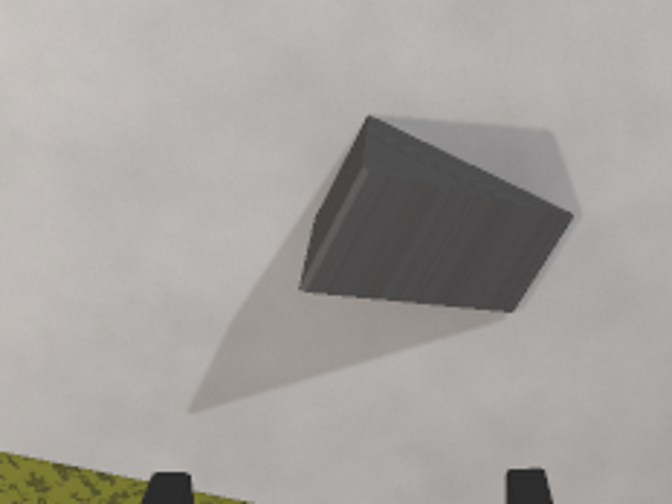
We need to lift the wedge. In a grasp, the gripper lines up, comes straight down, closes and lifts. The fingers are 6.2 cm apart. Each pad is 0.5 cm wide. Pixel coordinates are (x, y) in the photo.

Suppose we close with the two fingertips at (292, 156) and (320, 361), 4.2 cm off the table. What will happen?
It slips out as the fingers close.
